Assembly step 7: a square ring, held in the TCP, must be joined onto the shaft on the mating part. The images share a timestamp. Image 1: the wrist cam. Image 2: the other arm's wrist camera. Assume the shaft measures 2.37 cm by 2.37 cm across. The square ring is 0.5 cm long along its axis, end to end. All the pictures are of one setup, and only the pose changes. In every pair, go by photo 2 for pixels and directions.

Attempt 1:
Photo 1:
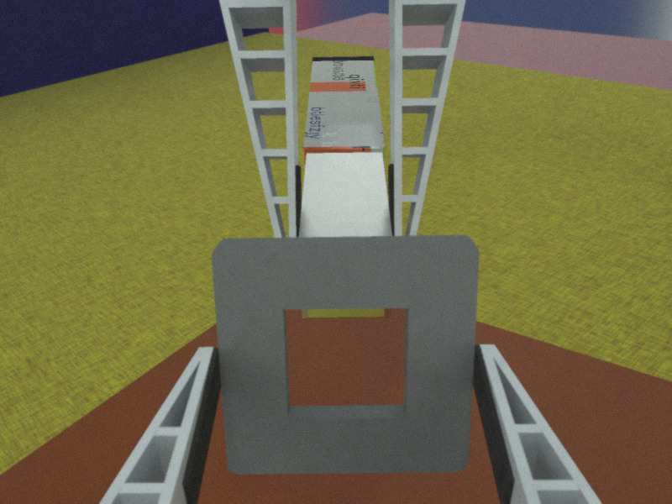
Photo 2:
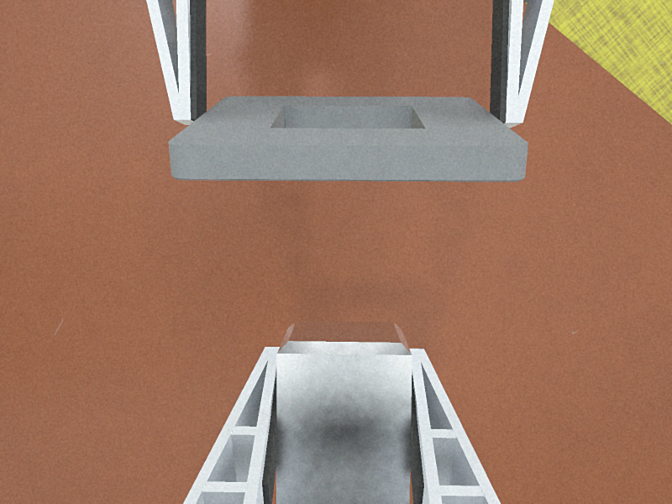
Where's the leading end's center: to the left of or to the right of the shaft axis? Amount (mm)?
Right, 0.1 mm
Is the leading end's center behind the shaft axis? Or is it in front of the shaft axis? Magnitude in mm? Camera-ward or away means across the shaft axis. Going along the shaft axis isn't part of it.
In front, 8.7 mm
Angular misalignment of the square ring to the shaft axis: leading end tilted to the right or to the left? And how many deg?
Right, 0.2°
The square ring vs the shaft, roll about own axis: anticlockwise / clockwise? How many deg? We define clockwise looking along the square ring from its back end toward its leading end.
0.0°
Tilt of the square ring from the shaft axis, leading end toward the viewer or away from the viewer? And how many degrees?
Away, 15.8°
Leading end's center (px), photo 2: (347,145)
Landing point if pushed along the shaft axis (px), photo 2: (345,340)

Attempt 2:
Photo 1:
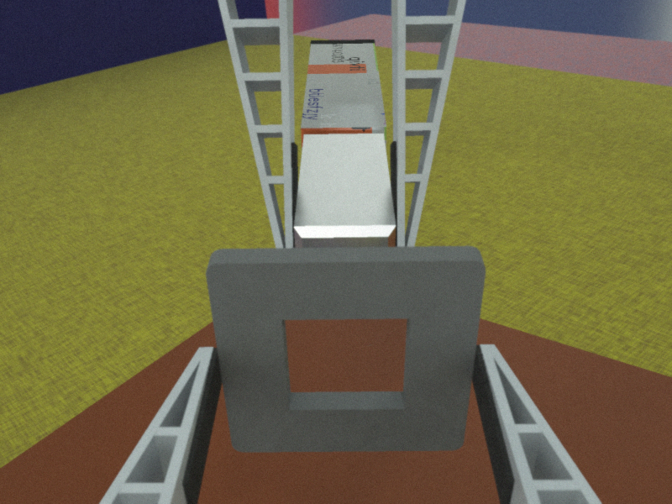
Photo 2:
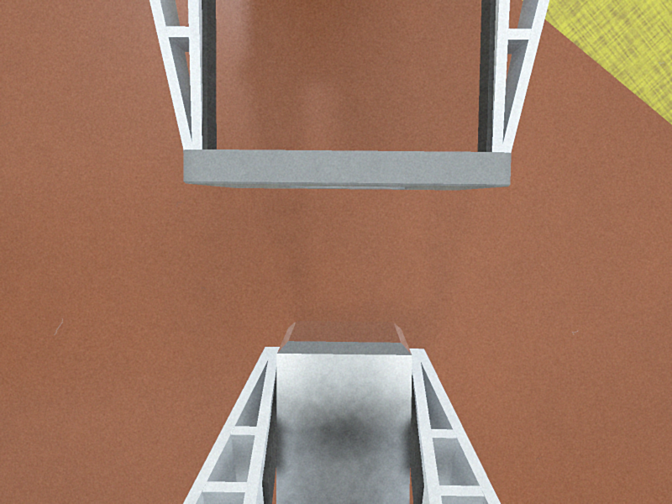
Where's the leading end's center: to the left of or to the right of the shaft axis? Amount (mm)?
0.0 mm
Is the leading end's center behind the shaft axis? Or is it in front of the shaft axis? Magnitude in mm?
0.0 mm
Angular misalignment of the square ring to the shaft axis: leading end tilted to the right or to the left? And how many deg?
0.0°
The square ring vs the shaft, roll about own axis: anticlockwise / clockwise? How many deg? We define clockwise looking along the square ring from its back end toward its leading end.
0.0°
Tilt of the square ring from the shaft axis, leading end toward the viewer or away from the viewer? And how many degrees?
0.0°
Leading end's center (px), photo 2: (346,187)
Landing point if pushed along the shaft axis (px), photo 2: (344,330)

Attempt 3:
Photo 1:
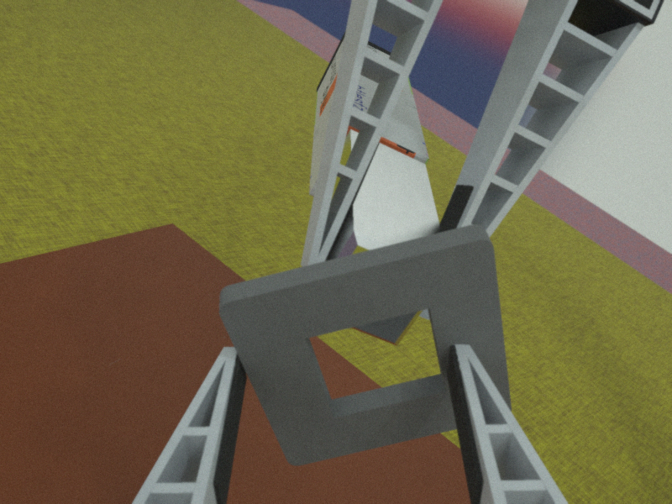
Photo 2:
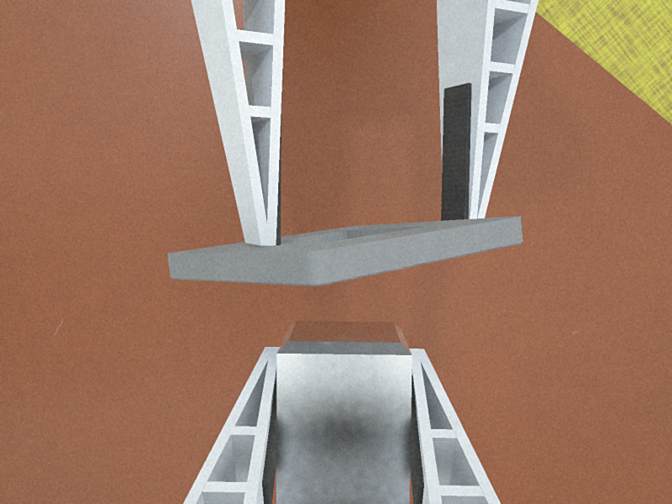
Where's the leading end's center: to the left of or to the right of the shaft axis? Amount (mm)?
Left, 0.7 mm
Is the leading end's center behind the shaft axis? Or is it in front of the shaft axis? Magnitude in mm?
Behind, 3.4 mm
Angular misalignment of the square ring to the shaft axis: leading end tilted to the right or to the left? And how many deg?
Right, 6.9°
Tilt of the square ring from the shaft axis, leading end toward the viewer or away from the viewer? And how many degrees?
0.0°
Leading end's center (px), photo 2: (341,261)
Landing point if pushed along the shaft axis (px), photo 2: (341,327)

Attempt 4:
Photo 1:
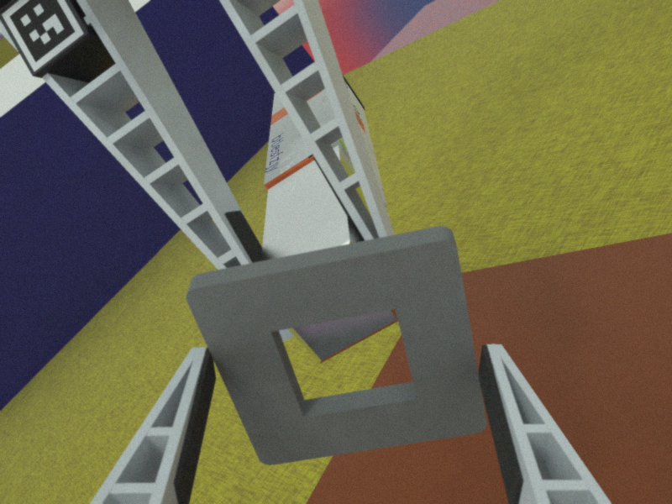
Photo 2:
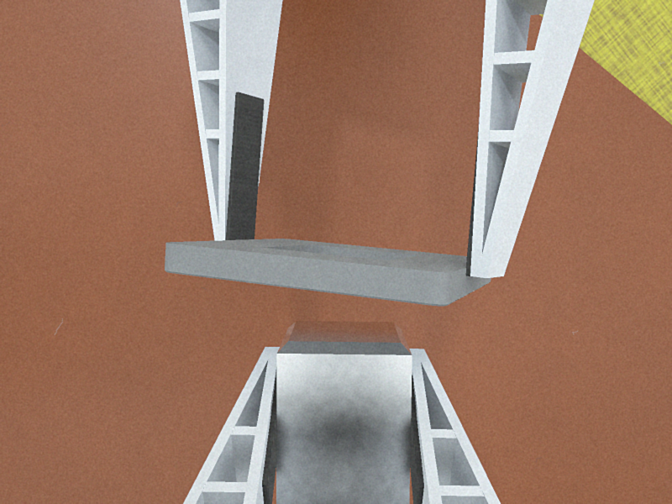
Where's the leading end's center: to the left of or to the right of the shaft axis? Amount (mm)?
Left, 0.3 mm
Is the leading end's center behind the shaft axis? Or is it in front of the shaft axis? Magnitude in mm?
Behind, 3.6 mm
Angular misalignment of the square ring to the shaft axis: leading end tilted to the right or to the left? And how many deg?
Left, 3.9°
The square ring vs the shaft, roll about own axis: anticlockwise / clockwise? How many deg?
Clockwise, 19.9°
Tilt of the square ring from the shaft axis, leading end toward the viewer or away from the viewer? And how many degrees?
Toward, 1.0°
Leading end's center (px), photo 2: (343,277)
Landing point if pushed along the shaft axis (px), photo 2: (343,327)
